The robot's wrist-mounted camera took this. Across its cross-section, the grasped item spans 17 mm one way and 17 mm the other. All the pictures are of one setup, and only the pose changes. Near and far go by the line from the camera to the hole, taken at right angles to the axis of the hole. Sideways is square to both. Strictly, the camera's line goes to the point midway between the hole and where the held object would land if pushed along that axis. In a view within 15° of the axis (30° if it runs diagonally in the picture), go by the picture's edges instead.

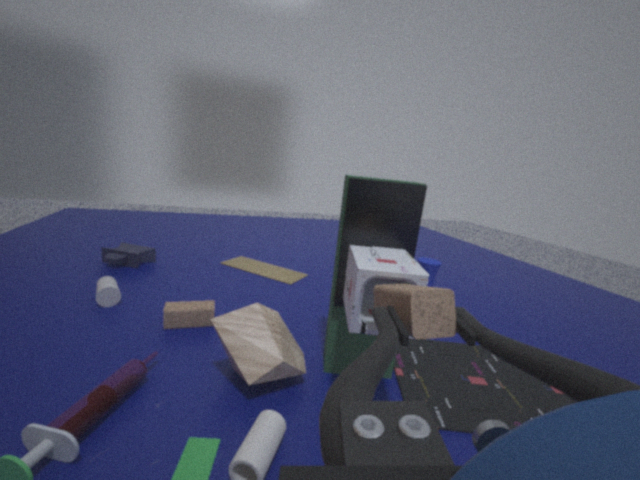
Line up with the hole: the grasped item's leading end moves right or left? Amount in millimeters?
Left, 2 mm
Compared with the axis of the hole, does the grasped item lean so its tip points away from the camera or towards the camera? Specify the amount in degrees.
Away, 11.9°
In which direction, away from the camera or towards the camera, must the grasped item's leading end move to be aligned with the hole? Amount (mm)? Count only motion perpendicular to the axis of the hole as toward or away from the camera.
Away, 2 mm
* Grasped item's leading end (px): (391, 302)
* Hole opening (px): (388, 304)
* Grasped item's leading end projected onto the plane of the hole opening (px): (389, 299)
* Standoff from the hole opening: 4 mm

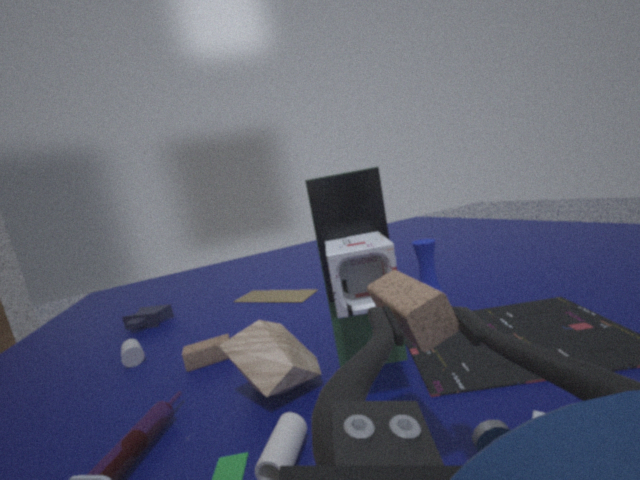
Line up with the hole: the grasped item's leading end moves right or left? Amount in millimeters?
Left, 7 mm
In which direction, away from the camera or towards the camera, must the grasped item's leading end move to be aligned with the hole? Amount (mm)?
Towards, 6 mm
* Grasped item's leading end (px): (388, 292)
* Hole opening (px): (365, 281)
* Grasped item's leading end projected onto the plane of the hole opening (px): (383, 284)
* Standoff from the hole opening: 13 mm

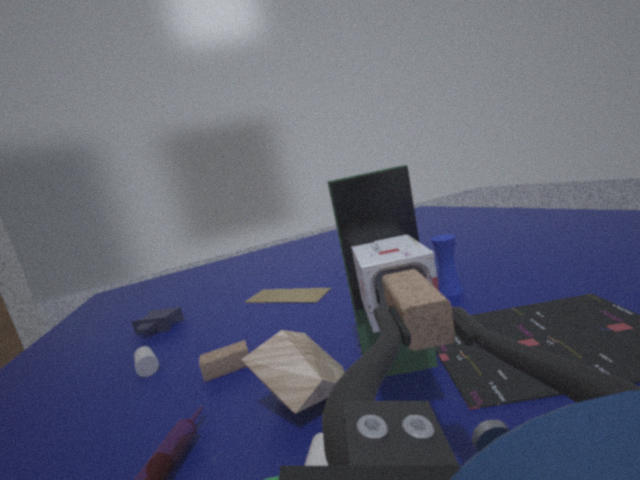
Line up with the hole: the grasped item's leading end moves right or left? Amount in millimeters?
0 mm
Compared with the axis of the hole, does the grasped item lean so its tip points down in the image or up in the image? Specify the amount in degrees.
0.0°
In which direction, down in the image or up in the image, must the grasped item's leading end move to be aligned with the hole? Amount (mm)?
Down, 2 mm
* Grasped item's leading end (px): (402, 289)
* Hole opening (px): (402, 293)
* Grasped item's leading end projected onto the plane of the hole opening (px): (402, 288)
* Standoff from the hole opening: 0 mm

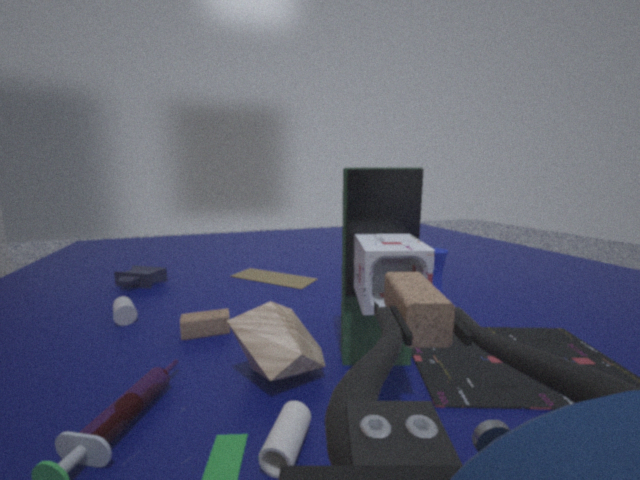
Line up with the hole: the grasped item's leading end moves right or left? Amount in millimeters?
0 mm
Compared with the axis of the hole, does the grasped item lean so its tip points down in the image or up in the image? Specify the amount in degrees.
0.0°
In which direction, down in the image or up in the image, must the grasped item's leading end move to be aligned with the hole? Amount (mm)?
0 mm
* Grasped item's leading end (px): (402, 289)
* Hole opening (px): (398, 283)
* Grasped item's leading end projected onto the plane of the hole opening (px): (398, 283)
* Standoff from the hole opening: 8 mm

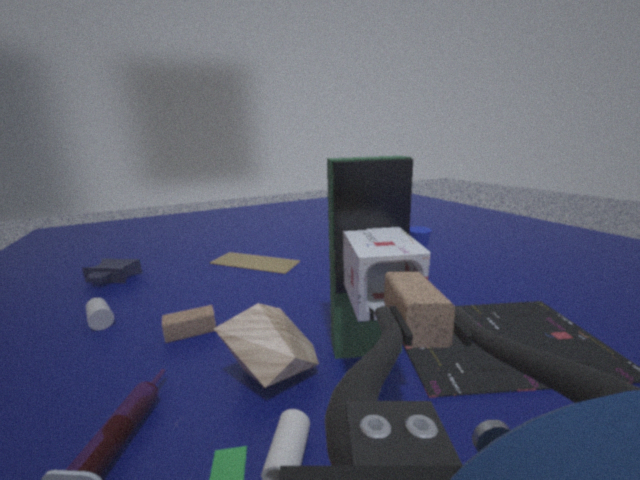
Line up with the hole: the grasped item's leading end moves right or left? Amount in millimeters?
Left, 3 mm
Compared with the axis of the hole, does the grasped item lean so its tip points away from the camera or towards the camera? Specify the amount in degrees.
Away, 8.0°
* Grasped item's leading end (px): (402, 289)
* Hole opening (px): (393, 288)
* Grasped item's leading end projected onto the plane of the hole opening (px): (400, 286)
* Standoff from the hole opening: 3 mm

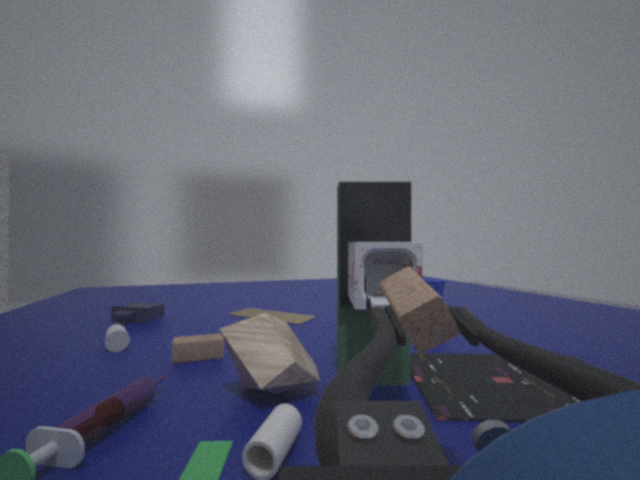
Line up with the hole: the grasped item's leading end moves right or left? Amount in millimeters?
Left, 4 mm
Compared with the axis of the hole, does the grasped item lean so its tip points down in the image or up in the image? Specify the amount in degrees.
Up, 11.5°
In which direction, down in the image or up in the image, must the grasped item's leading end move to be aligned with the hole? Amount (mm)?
Up, 5 mm
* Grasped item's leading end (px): (402, 289)
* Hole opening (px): (389, 276)
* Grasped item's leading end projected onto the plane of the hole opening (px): (397, 286)
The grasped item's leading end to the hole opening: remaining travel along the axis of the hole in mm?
Hard to tell when looking along the axis: probably 2 to 19 mm. A side view would help.

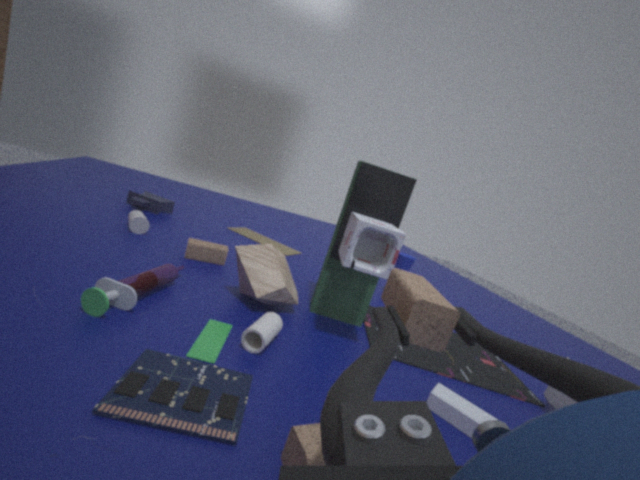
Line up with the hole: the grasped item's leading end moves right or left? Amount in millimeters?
Left, 2 mm
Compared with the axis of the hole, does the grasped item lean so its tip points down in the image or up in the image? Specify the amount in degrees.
Up, 0.4°
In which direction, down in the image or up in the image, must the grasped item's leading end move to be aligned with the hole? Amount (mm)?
Up, 3 mm
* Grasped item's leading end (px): (402, 288)
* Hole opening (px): (374, 250)
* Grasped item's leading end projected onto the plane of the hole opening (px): (377, 254)
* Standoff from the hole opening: 68 mm

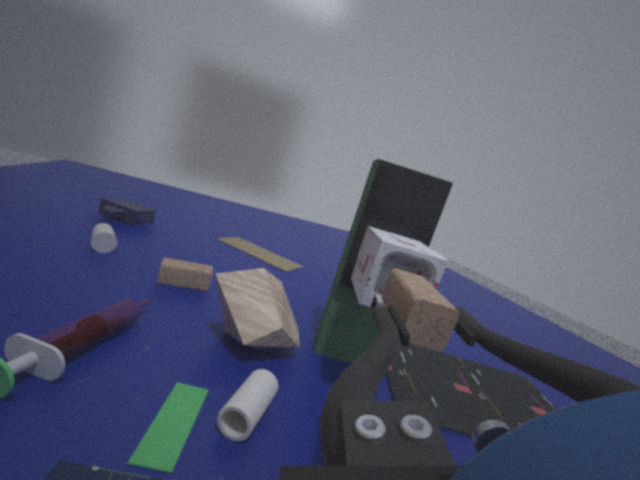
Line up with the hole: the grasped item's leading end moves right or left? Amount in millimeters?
Right, 2 mm
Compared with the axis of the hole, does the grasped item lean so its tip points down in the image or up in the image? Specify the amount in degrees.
0.0°
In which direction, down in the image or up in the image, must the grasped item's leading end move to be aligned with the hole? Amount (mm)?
Up, 1 mm
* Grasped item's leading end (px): (402, 289)
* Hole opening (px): (403, 282)
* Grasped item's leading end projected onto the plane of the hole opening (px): (399, 284)
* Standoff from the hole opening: 6 mm
